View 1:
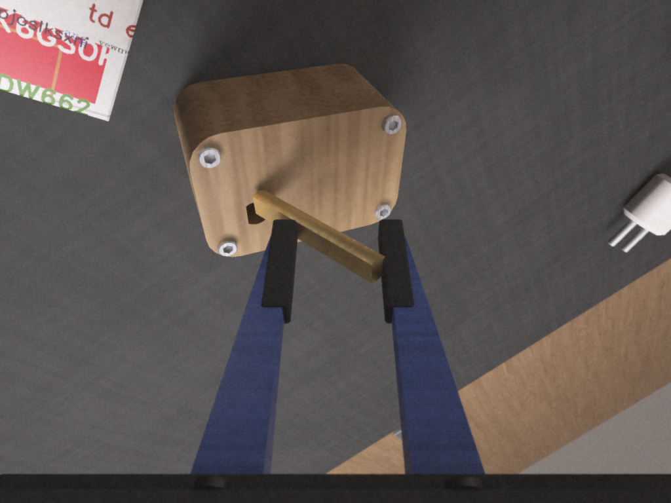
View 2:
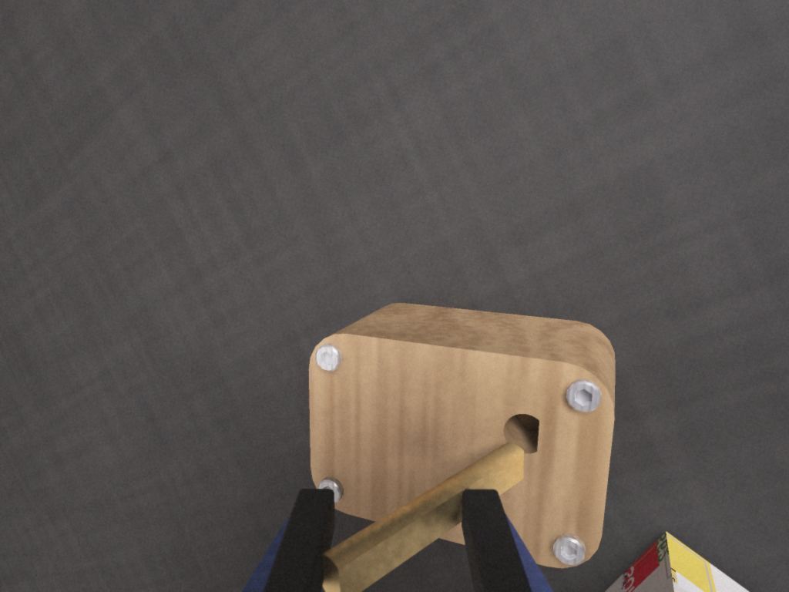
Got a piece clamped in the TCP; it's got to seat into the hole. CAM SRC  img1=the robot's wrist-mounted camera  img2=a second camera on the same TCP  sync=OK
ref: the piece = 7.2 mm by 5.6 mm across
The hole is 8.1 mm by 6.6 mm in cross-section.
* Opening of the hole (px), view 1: (255,213)
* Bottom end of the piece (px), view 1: (259,202)
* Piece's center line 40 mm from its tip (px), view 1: (367,264)
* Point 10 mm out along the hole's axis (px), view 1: (264,234)
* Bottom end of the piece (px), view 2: (514,460)
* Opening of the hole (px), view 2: (524,433)
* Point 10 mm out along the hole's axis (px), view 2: (515,458)
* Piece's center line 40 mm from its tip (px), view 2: (348,569)
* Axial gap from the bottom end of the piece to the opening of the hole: 1.7 mm
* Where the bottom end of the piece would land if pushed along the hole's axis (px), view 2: (516,456)
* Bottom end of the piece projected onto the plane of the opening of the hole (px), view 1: (258,198)

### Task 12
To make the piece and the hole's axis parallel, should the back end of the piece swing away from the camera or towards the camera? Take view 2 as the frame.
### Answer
Towards

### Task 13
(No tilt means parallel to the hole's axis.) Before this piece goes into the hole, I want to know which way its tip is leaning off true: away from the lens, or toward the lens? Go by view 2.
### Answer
Toward the lens

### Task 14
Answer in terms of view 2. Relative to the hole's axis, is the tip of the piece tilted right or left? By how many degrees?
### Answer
Right, 24.0°

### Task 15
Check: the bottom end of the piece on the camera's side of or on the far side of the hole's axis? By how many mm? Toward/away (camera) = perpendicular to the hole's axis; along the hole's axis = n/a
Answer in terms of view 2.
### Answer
Far side, 5.2 mm

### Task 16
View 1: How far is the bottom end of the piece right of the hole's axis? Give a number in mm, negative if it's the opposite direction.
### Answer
+2.4
